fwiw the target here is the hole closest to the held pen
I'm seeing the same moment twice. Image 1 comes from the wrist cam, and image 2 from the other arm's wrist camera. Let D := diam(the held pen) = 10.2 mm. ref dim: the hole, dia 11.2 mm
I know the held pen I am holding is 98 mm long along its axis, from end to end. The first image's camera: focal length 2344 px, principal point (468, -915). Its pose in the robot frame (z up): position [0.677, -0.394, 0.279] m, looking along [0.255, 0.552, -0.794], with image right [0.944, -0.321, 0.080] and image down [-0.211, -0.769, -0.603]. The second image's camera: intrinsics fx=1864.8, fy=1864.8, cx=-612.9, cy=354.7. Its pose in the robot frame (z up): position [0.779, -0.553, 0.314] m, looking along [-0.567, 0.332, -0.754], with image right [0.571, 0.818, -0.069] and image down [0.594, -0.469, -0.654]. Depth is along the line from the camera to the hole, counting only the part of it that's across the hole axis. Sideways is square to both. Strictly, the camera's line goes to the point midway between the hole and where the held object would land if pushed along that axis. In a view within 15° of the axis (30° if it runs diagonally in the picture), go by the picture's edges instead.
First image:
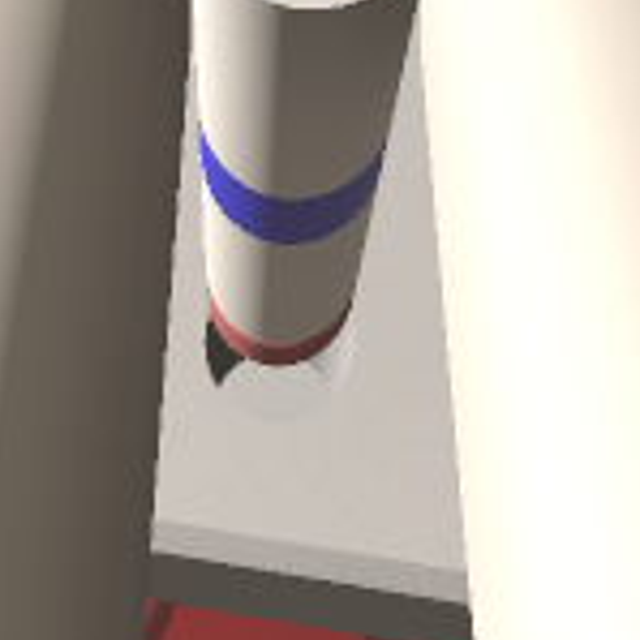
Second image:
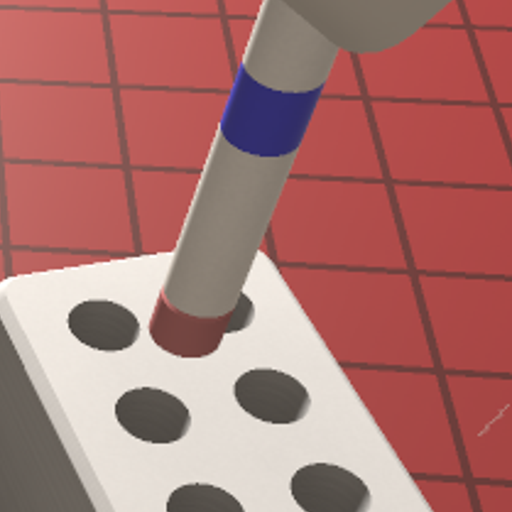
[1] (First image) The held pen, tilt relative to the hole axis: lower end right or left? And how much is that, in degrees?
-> 0°
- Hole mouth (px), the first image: (279, 337)
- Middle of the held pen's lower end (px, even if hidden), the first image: (280, 286)
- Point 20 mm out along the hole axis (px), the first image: (284, 285)
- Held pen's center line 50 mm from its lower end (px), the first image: (296, 102)
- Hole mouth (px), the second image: (152, 415)
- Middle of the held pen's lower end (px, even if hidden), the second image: (183, 336)
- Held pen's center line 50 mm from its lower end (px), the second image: (280, 78)
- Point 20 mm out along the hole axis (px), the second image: (185, 329)
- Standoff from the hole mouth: 18.1 mm
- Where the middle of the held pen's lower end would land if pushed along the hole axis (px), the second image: (153, 413)
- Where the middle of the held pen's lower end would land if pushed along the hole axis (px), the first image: (276, 333)
